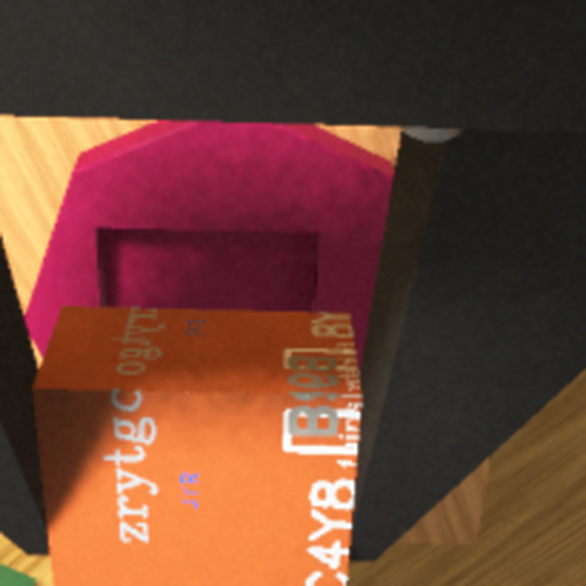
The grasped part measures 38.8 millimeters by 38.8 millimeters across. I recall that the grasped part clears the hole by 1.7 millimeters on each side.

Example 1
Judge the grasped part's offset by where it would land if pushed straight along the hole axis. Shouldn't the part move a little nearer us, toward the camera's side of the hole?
No

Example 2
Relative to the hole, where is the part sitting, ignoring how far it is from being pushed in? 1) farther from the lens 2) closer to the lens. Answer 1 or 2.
2

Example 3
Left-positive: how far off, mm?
-1.3 mm
